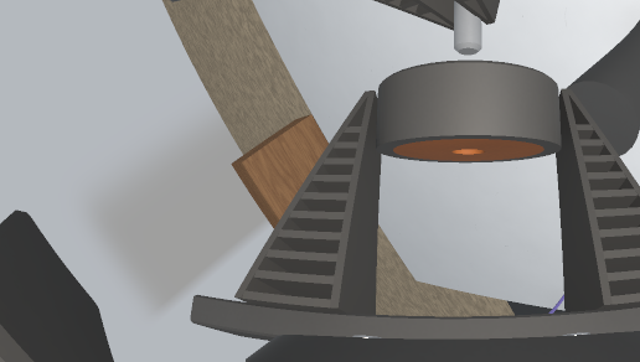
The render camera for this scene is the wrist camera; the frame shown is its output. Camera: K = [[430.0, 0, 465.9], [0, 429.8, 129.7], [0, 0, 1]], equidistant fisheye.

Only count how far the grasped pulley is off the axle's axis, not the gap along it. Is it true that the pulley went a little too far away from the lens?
Yes

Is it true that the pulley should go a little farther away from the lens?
No

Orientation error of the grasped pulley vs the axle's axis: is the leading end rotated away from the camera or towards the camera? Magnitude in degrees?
0 deg
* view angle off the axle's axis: 68 deg
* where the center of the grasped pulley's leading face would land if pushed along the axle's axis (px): [467, 57]
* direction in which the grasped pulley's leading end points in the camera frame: [0.00, -0.98, 0.19]
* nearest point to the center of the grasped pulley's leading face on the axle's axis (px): [468, 85]
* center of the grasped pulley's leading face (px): [468, 90]
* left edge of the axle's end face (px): [458, 51]
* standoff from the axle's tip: 8.6 mm
